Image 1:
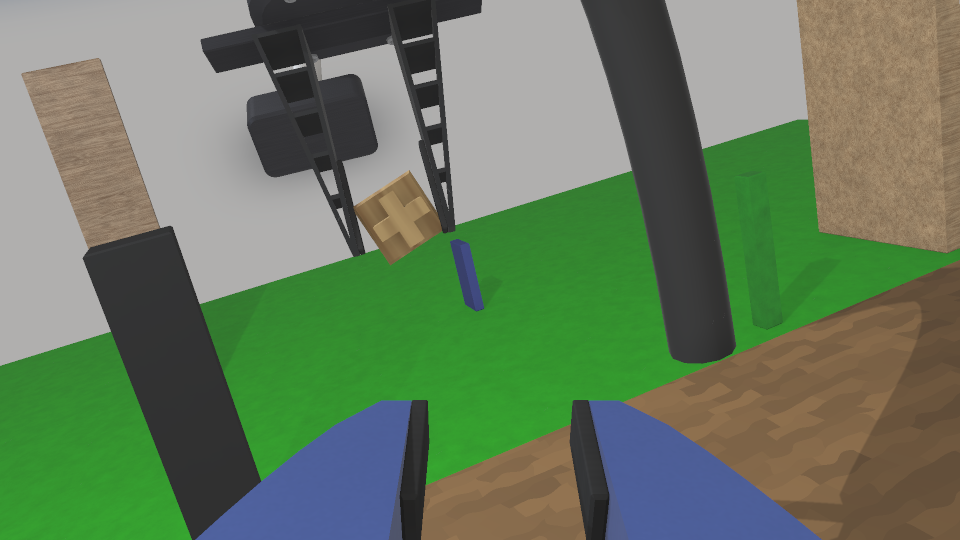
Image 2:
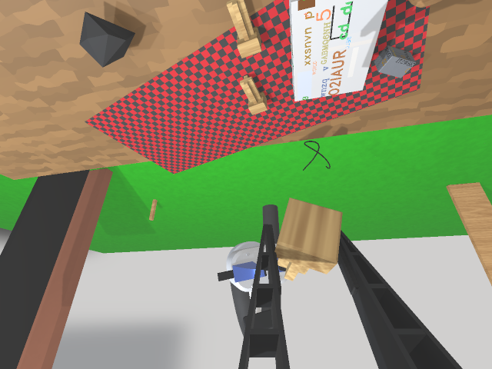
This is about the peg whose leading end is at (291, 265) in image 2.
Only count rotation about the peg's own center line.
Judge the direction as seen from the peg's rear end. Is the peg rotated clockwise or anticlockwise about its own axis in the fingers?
Clockwise
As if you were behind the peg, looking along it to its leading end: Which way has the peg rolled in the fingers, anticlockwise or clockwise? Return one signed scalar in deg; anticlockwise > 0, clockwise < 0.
-19
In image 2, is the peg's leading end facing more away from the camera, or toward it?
Away
